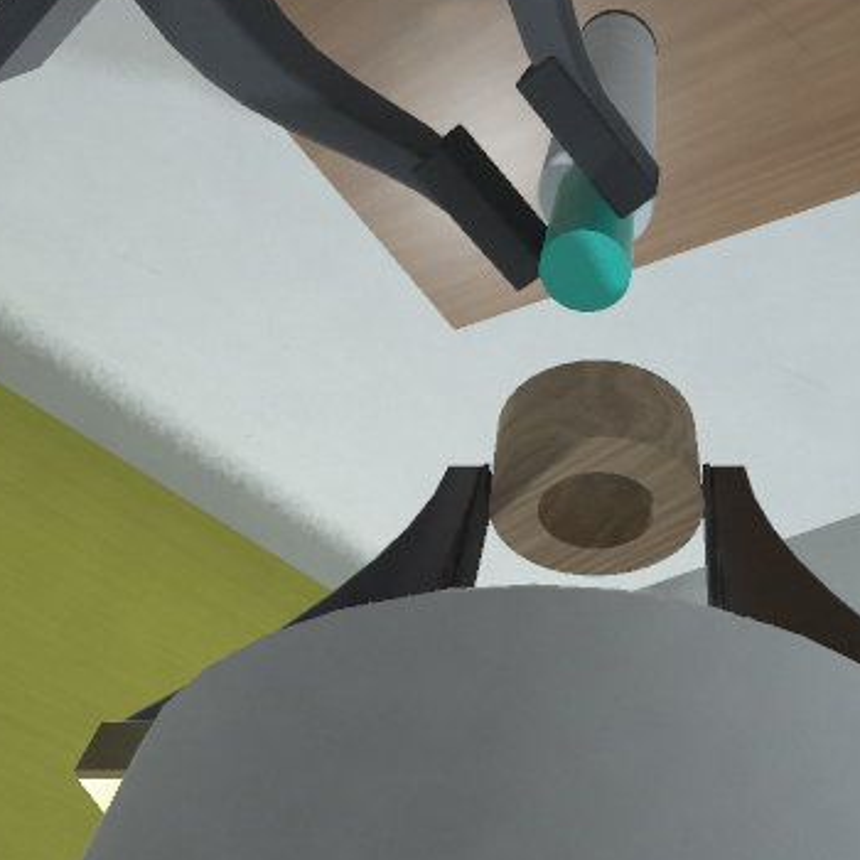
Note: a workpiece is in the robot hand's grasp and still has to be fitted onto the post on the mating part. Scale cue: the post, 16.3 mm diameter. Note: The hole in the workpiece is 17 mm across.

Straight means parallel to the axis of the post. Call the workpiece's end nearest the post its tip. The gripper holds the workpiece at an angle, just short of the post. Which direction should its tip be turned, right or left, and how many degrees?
Right, 4 degrees
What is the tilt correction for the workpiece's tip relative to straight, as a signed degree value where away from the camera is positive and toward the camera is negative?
+6°
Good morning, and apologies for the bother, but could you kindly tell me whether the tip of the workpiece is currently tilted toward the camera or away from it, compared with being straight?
Toward
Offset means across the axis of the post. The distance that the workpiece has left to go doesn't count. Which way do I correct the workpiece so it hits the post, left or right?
left
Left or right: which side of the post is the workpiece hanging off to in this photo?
right
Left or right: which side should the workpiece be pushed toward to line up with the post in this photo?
left
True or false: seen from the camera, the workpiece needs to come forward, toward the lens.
True
